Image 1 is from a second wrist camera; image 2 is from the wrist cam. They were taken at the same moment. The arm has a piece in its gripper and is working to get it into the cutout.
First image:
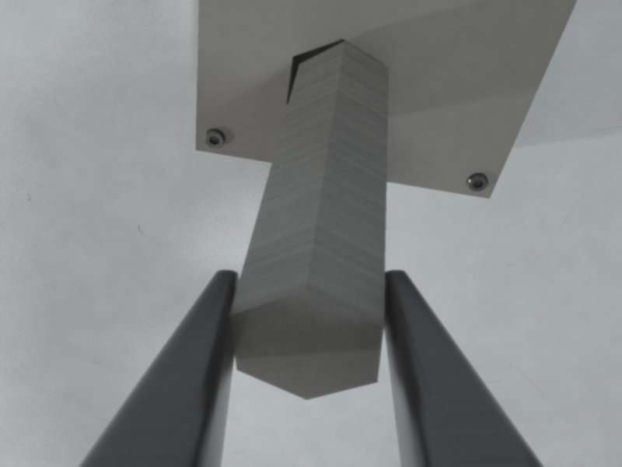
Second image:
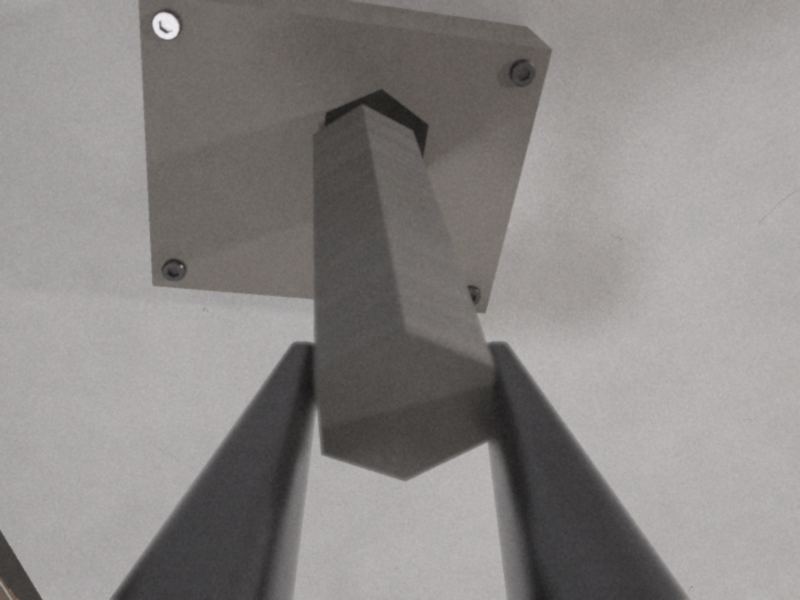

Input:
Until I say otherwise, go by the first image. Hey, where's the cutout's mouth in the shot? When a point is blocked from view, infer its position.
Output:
(333, 88)

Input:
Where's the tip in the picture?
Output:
(343, 89)

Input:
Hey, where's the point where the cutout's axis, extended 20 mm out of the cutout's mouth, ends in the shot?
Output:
(329, 129)

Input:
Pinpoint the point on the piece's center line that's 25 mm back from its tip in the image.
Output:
(335, 142)

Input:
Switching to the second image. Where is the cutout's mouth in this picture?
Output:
(374, 147)

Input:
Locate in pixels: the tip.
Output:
(364, 159)

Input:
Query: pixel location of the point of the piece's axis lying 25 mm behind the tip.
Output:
(372, 209)

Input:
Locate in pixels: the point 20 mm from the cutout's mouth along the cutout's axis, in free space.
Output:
(378, 182)

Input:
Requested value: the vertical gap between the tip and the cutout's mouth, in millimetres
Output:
3

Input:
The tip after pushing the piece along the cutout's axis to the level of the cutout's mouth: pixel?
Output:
(363, 154)

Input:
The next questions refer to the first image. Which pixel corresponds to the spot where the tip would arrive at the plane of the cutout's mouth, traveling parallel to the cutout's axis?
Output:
(343, 83)

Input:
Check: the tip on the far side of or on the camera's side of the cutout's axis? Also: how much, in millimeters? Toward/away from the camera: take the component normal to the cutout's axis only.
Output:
2 mm to the camera's side

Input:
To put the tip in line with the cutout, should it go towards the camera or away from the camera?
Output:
Away

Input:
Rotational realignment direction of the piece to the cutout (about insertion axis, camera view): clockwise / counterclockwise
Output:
clockwise

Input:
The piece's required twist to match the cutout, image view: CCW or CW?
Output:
CW

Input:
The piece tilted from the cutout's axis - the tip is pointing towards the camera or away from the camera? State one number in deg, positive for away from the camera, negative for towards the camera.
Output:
1

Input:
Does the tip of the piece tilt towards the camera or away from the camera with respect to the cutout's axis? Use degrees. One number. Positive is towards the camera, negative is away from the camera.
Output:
-1

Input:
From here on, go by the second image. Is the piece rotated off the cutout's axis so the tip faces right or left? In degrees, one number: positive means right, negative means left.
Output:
-2

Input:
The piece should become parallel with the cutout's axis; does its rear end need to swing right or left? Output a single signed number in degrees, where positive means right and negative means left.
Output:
-2
